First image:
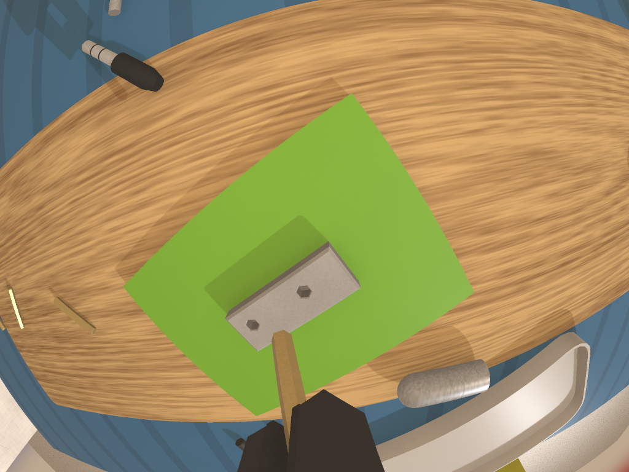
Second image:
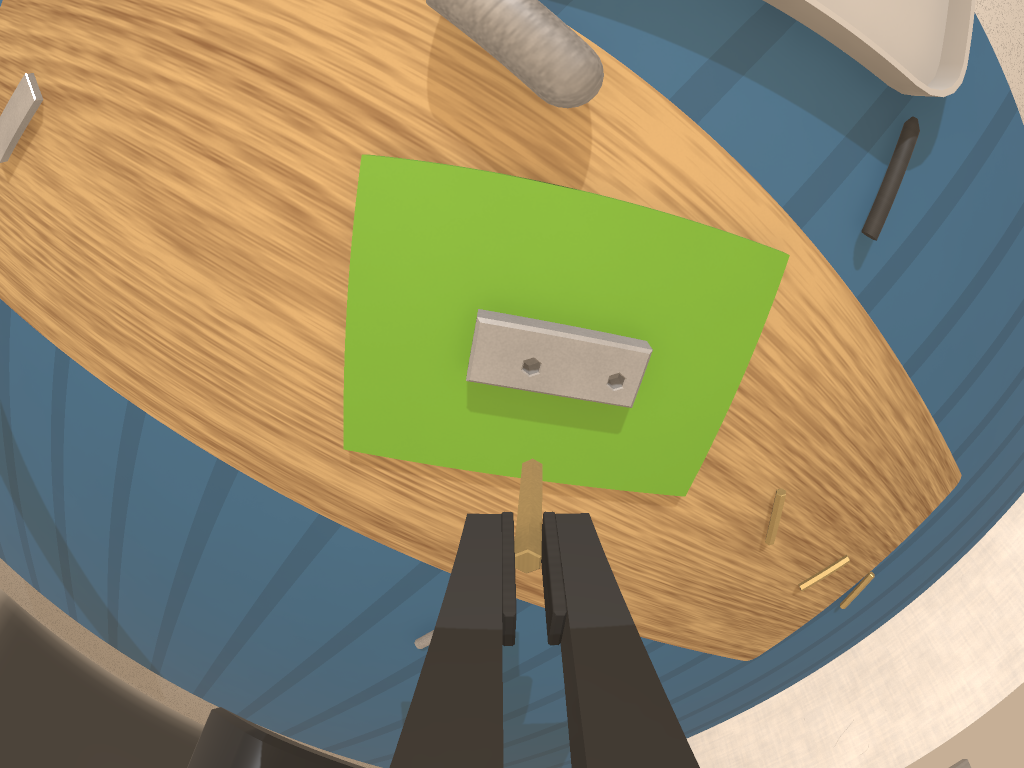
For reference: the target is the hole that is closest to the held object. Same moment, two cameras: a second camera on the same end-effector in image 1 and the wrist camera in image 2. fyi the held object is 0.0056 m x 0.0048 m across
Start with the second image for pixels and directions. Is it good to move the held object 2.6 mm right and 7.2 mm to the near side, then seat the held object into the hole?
No. Tilt the held object's rear end 3.4 degrees right and 11.9 degrees to the far side, pivoting on its leading end. Roll it 10.0 degrees clockwise, as seen from its rear end. Then make that move, and guide it straight in.
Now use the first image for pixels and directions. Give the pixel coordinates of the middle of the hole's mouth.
(303, 292)
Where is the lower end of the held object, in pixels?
(281, 337)
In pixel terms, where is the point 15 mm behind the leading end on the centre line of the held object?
(288, 379)
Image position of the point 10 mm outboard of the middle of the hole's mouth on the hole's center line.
(302, 304)
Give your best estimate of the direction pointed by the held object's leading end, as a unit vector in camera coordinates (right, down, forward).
[-0.20, -0.34, 0.92]
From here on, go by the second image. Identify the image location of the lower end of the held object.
(532, 468)
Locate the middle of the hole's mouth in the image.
(531, 367)
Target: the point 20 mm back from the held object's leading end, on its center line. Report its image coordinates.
(529, 514)
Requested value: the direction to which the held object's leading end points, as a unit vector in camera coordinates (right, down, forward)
[0.06, -0.30, 0.95]
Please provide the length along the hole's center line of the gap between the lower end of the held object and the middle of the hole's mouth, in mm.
38.7
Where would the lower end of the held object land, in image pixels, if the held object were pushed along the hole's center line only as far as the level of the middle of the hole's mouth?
(525, 388)
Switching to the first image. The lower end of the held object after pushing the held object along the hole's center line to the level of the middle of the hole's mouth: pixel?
(292, 277)
